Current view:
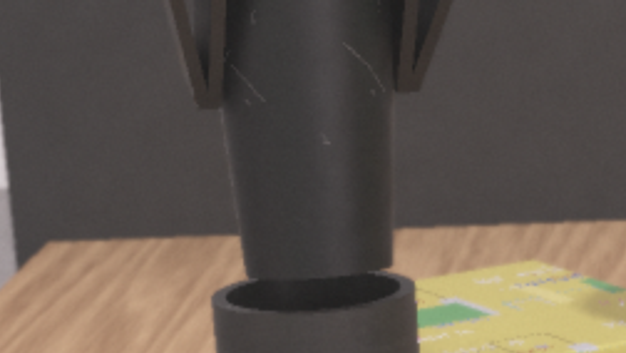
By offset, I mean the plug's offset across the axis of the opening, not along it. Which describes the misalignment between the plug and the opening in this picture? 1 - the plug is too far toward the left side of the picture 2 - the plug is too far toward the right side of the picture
2
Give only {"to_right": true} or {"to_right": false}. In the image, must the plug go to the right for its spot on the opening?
{"to_right": false}
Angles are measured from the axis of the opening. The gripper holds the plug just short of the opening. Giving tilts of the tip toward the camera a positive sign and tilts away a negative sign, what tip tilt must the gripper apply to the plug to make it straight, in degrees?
-6°
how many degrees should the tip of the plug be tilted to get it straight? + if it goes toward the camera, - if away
-6°
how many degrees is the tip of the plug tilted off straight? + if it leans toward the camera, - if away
+6°
